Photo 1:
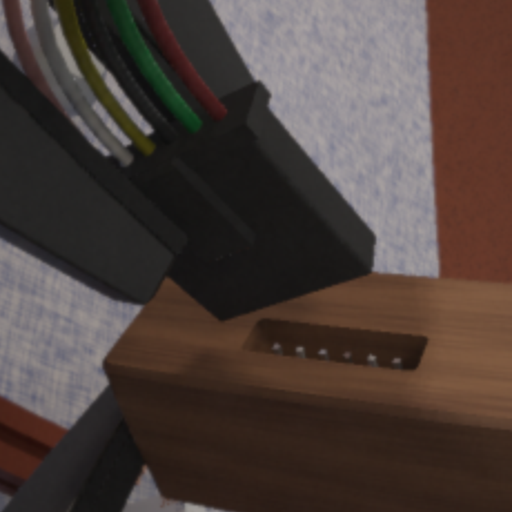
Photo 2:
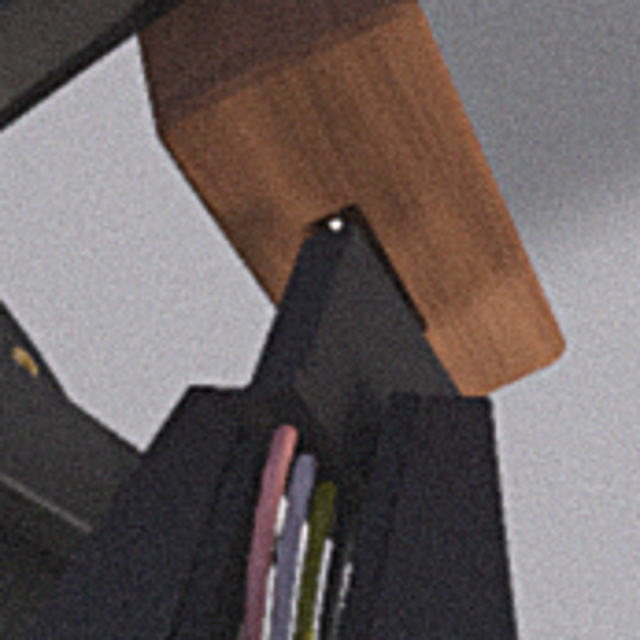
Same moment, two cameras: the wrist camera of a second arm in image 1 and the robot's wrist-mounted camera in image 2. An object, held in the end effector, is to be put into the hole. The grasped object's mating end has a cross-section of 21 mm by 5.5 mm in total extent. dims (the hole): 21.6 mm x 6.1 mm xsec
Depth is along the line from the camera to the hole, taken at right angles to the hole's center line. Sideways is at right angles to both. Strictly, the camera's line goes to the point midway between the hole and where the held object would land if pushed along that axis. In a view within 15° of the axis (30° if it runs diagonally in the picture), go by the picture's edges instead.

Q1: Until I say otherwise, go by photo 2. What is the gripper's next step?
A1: Tilt the object's rear end 21.7° to the right and 18.1° away from the viewer, pivoting on its leading end. Twist it 7.8° clockwise, as seen from its rear end. Move the object 3.5 mm away from the viewer. Then slide it straight in.

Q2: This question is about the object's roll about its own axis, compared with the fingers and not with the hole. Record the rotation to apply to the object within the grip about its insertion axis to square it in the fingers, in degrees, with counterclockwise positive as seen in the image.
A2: -23.5°

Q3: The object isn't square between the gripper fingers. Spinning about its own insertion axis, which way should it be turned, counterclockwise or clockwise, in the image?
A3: clockwise
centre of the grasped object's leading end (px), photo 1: [295, 281]
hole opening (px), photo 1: [332, 343]
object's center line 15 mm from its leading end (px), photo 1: [211, 196]
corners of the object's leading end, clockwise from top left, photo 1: [228, 286], [378, 234], [374, 275], [220, 324]
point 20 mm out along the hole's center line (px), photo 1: [305, 189]
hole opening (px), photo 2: [367, 282]
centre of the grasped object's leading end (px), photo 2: [384, 320]
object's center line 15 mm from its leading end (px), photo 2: [355, 432]
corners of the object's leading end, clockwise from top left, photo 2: [300, 239], [354, 219], [464, 395], [413, 411]
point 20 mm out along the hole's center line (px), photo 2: [430, 447]
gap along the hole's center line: 7.9 mm
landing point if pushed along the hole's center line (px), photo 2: [361, 258]
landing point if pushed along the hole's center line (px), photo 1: [307, 336]
